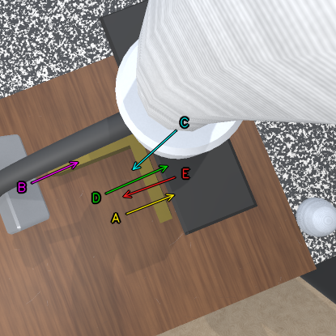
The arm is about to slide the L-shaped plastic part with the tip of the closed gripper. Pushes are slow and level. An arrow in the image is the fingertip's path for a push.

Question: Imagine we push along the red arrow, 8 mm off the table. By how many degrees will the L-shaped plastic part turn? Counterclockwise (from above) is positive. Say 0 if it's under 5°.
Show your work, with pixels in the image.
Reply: The push goes from (174, 177) to (124, 196).
In the image, it goes mostly left.
The center of mass is at (121, 165).
The push's line passes below the center of mass.
Pushing left, below the center of mass, turns it clockwise.
Answer: -26
